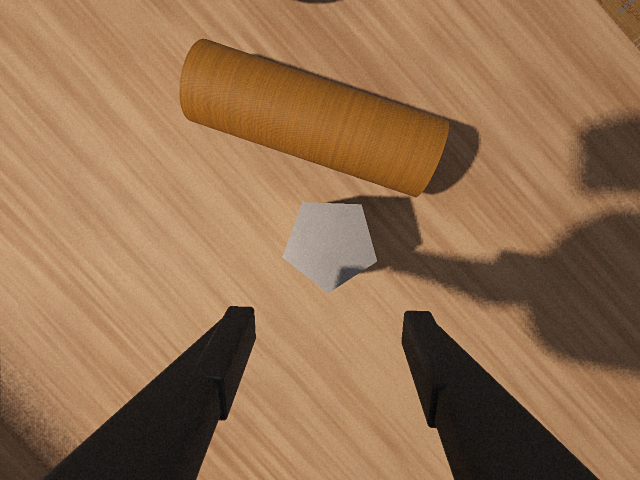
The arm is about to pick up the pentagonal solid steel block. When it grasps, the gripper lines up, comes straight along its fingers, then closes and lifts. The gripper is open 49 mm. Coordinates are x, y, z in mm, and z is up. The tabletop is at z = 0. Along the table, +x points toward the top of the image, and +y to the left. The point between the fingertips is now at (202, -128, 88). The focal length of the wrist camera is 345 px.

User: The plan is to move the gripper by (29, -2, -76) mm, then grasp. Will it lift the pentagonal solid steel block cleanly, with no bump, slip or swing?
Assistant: Yes

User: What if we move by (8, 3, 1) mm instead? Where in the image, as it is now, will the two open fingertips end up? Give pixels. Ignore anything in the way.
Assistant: (245, 301) and (394, 305)

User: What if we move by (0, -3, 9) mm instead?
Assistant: (259, 331) and (418, 336)

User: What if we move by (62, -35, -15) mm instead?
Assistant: (358, 144) and (494, 145)

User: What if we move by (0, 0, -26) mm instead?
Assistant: (269, 304) and (389, 307)

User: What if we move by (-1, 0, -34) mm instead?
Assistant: (272, 302) and (386, 305)

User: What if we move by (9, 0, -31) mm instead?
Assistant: (270, 281) and (386, 283)
